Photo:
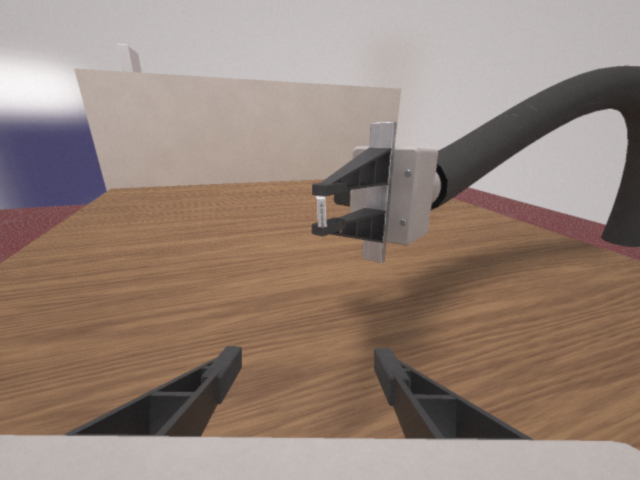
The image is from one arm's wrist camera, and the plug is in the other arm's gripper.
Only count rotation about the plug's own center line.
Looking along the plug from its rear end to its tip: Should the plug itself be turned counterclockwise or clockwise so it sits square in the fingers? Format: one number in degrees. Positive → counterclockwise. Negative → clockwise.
5
